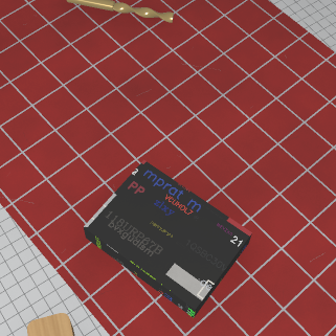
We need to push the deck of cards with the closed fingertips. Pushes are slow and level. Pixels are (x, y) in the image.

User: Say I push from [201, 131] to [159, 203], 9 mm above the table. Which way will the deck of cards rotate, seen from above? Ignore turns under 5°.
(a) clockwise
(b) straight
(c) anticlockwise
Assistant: c
